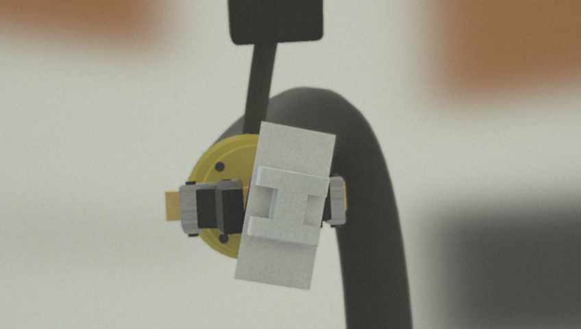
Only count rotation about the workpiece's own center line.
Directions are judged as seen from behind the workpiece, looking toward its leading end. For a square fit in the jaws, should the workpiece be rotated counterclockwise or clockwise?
clockwise
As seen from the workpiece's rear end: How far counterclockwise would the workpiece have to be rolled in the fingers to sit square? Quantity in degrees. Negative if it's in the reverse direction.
-13
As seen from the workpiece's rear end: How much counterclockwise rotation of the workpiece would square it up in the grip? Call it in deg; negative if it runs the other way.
-13
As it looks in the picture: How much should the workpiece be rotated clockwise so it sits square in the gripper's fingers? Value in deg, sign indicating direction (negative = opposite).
-13
